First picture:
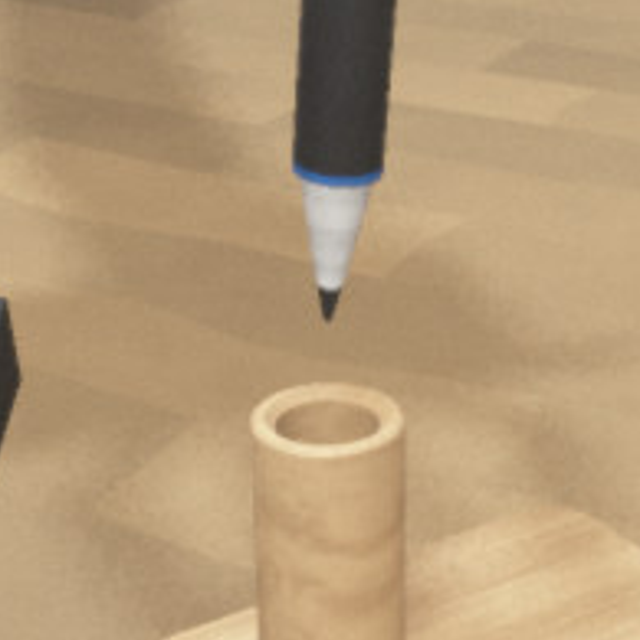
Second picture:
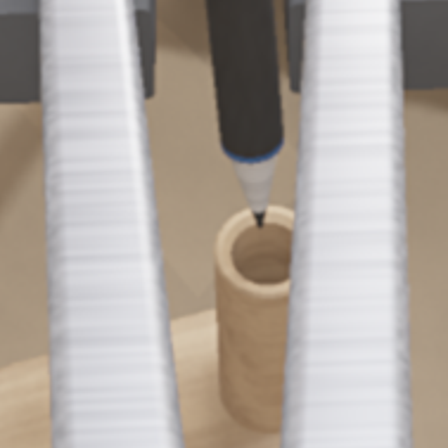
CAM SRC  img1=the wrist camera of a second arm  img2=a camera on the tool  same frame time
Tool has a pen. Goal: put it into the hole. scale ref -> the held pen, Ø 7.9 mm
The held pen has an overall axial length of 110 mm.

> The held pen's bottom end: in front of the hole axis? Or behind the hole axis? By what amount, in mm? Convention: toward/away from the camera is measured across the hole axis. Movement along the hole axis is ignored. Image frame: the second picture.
In front, 2.8 mm
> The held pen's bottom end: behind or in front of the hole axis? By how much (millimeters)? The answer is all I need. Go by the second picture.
In front, 2.8 mm
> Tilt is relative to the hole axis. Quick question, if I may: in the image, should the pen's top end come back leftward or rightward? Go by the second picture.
It should come back 3° rightward.
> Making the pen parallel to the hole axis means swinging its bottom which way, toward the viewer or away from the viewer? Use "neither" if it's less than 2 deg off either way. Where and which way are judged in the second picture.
Away
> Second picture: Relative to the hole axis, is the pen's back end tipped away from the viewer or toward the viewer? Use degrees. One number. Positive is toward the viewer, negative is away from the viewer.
-5
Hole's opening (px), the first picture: (327, 415)
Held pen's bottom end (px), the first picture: (327, 319)
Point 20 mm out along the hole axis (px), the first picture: (323, 208)
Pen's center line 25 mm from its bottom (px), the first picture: (344, 57)
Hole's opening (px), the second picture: (267, 248)
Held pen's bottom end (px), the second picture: (260, 225)
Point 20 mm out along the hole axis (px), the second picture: (266, 144)
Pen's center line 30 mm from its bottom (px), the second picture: (243, 42)
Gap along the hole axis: 8.2 mm
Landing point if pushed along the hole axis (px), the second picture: (260, 267)
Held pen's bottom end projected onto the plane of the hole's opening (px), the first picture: (328, 400)
